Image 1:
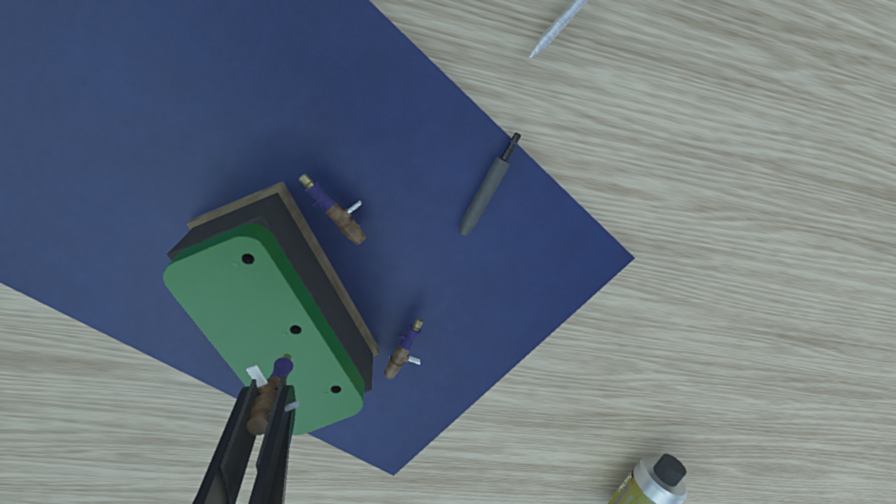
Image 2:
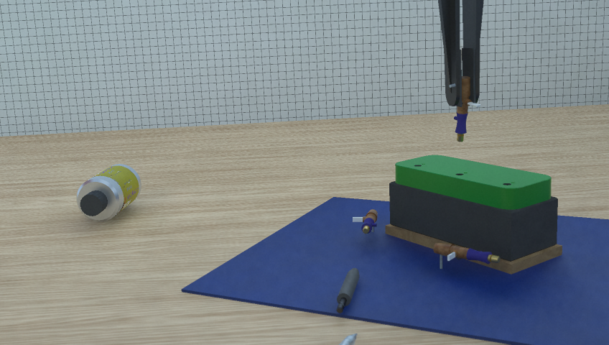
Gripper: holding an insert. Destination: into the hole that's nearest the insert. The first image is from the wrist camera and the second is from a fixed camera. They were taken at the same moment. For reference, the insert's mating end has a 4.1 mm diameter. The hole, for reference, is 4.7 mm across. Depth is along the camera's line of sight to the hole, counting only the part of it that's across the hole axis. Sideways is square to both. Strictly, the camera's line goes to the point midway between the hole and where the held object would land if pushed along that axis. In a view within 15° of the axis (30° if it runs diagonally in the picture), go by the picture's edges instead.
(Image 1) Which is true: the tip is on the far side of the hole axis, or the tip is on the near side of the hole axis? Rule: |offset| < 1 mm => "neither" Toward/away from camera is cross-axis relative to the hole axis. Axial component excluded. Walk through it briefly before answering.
Image 1: tip at (287, 357), hole at (295, 329)
Image 2: tip at (460, 141), hole at (459, 174)
Let g be the gap along the axis, d the offset away from image 1's camera, and s the offset to the right in image 1
s ≈ -0.1 mm
In image 1 it looks 10.8 mm out along the axis: 0.59 g + 0.8 d = 10.8
In image 2 it looks 20.5 mm out along the axis: 0.97 g + 0.23 d - 0.02 s = 20.5
Solving: g = 21.7 mm, d = -2.5 mm
Answer: near side

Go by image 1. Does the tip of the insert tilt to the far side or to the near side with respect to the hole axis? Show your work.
If it were straight, the insert would be seen about 40° from end-on
It's seen about 31° from end-on
Its tail end leans 40 - 31 = 9° to the near side, so its tip points to the far side
Answer: far side

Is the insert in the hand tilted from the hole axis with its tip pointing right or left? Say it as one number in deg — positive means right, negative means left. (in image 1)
3
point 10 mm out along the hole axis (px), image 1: (291, 344)
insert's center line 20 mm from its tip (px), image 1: (274, 387)
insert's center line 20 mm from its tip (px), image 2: (462, 109)
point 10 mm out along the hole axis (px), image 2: (459, 158)
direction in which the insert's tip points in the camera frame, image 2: [0.01, 0.93, 0.37]
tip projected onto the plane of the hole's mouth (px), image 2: (460, 175)
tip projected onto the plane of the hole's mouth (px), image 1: (297, 324)
